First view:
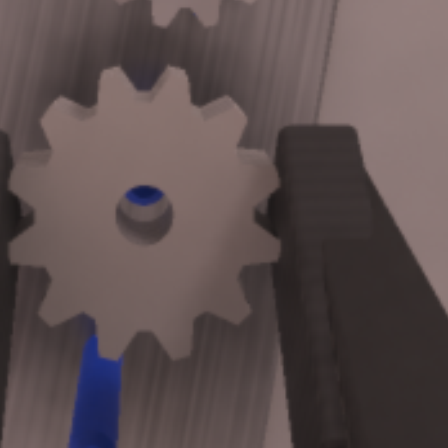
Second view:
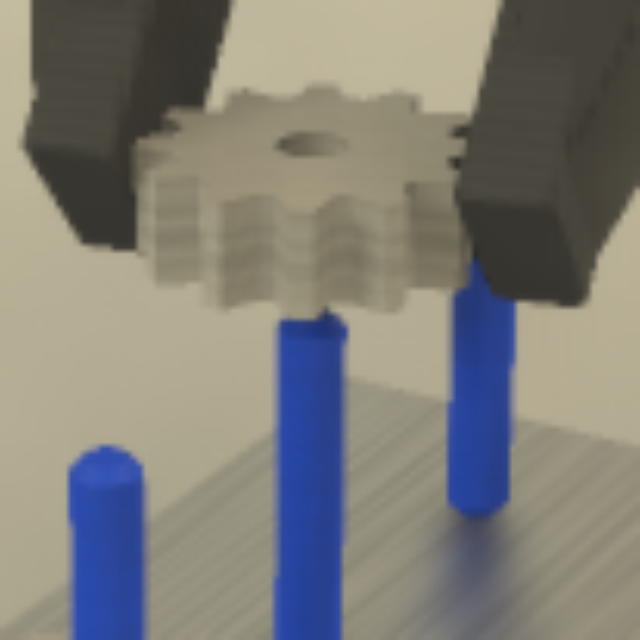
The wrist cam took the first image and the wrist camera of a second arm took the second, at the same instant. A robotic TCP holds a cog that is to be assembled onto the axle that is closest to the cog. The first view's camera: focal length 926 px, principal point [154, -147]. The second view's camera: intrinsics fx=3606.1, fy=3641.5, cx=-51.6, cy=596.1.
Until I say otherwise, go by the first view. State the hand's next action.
It's lined up and straight, so guide it straight on.
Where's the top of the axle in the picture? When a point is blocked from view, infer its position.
[144, 182]
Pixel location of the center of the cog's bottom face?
[144, 194]
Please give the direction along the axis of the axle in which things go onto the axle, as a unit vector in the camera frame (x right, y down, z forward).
[-0.01, 0.12, 0.99]
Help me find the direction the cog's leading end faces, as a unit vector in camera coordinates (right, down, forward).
[-0.01, 0.12, 0.99]
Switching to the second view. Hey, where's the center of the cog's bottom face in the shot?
[312, 249]
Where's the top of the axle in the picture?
[311, 313]
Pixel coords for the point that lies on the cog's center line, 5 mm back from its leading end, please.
[312, 196]
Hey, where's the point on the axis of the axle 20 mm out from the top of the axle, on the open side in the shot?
[313, 99]
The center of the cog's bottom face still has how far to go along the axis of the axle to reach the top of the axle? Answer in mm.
6 mm
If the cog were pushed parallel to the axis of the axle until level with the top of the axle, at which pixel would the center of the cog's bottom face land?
[311, 313]
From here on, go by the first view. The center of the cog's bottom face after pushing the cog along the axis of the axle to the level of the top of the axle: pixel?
[143, 182]
